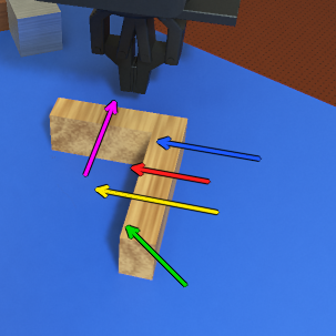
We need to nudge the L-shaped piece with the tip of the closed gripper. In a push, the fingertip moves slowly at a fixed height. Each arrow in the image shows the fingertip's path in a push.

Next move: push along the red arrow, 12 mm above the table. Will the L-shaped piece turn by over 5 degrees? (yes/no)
no
